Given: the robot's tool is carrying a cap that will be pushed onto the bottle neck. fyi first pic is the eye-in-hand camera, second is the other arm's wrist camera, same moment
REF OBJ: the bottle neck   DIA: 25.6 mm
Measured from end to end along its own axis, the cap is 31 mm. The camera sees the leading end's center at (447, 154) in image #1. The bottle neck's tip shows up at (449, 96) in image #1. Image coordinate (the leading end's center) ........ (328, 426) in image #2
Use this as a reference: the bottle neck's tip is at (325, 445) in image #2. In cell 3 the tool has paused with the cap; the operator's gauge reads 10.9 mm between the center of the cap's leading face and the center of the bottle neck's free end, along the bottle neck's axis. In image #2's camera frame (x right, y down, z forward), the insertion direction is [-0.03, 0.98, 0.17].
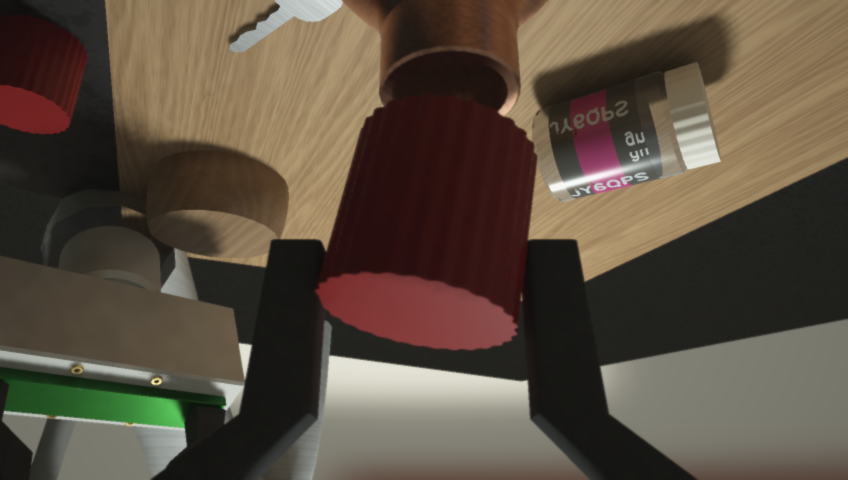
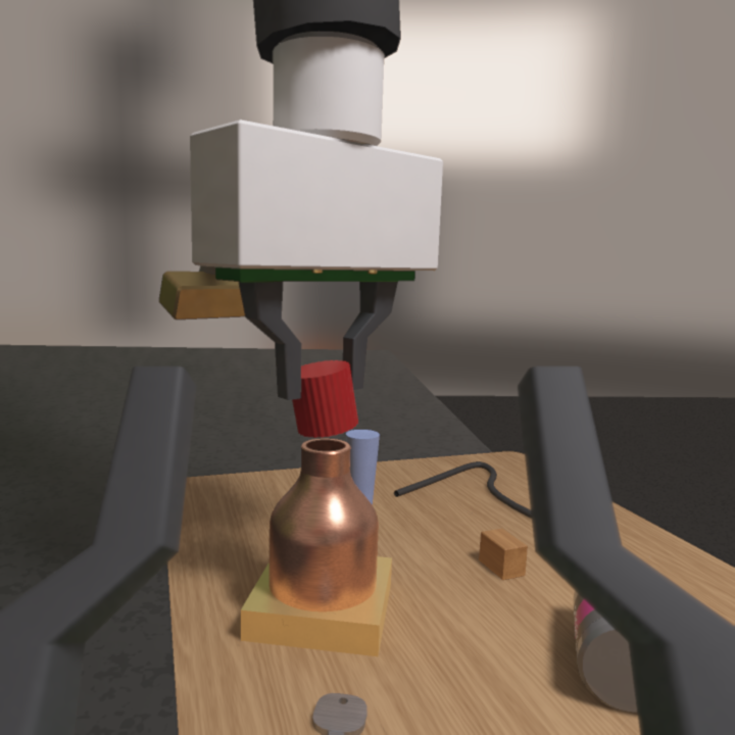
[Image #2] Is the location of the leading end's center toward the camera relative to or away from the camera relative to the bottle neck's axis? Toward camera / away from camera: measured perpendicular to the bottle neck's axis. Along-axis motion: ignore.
toward

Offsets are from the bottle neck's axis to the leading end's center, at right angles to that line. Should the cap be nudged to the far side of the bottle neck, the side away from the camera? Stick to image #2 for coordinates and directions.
Yes

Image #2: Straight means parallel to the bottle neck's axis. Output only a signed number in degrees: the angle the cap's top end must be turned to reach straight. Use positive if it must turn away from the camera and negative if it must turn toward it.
4
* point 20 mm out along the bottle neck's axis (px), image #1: (451, 195)
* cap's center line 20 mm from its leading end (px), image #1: (427, 254)
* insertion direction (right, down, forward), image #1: [0.00, -0.92, 0.38]
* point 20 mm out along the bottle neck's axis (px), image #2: (326, 408)
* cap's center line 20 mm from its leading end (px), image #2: (321, 389)
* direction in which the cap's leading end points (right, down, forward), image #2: [0.15, 0.96, 0.24]
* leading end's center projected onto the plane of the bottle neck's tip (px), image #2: (327, 446)
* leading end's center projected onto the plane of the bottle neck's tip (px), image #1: (446, 102)

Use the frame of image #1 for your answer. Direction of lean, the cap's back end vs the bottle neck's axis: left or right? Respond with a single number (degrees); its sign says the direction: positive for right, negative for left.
-10

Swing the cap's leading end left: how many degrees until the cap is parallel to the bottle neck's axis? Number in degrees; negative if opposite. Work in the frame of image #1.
10
